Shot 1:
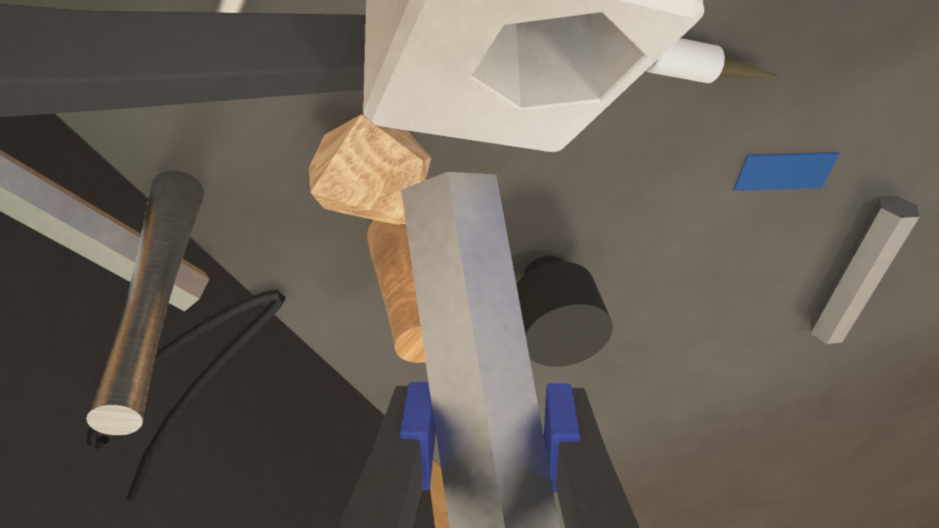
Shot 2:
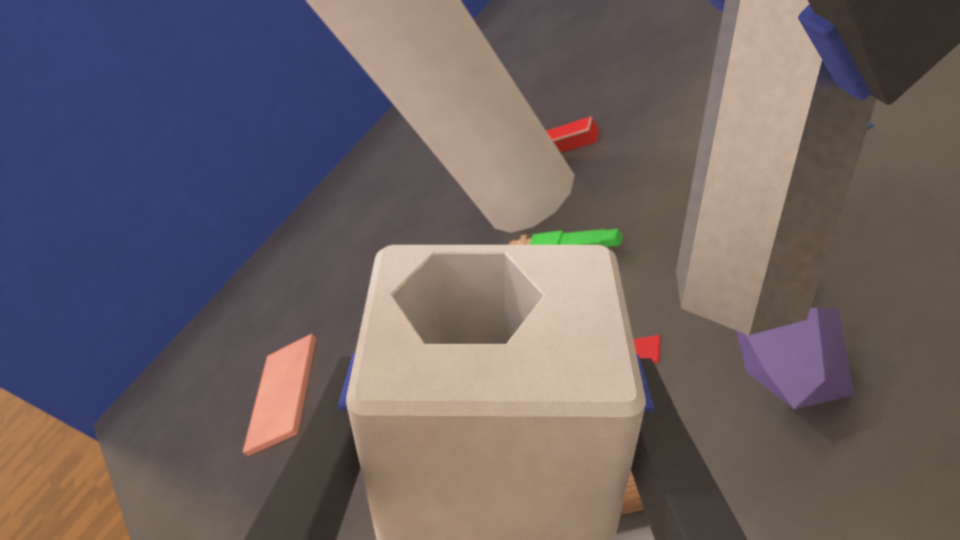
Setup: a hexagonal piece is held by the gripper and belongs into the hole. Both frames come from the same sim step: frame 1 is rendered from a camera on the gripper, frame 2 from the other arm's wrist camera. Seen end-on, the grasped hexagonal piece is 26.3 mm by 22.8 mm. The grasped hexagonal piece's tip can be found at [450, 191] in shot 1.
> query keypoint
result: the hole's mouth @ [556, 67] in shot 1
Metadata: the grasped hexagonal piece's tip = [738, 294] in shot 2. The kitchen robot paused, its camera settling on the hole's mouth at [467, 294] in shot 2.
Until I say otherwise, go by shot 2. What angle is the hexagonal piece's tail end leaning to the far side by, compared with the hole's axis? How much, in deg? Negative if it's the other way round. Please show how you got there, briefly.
Tip at [738, 294]
50 mm back along its center line: [801, 32]
If it were straight, that would be at [815, 48]
The difference has a component of 19.8 px to the far side
At about 2.72 px/mm, that's 19.8 / 2.72 = 7.3 mm
Its tail end leans asin(7.3 / 50) = 8° that way, so its tip points to the near side
Final answer: 8
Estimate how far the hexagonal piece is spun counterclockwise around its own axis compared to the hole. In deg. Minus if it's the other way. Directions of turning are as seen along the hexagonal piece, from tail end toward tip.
22
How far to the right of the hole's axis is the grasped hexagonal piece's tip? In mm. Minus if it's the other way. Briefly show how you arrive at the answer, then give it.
Tip at [738, 294], hole at [467, 294]
Gap along the axis ≈ 2.1 mm
Pushed straight in, it lands at [735, 302]
Its miss has a component of 266.5 px right
Scale that way ≈ 5.08 px/mm
Offset = 266.5 / 5.08 = 52.5 mm
Final answer: 52.5
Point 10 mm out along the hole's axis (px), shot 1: [560, 117]
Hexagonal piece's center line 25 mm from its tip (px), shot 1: [466, 290]
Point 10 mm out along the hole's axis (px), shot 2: [466, 256]
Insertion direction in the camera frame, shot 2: [0.01, 0.76, 0.65]
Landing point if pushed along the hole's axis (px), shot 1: [449, 183]
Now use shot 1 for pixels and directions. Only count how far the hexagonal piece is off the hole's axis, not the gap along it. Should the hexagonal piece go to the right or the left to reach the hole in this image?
The right
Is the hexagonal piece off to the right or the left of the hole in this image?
The left
